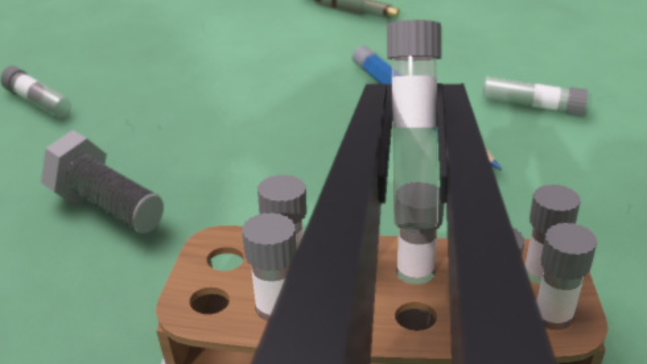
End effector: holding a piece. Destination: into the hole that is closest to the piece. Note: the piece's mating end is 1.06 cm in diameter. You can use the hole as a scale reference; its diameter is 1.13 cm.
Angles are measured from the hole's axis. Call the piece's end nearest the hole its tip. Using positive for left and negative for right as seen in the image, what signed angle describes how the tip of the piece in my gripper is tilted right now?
-4°
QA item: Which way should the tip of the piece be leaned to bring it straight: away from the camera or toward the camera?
The tip should be leaned 27° away from the camera.
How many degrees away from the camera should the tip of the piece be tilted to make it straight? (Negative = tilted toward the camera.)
27°
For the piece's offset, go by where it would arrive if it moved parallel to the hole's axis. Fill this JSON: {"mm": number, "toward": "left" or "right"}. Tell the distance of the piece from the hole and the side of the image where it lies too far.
{"mm": 1.4, "toward": "left"}
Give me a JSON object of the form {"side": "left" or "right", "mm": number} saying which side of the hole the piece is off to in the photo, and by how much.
{"side": "left", "mm": 1.4}
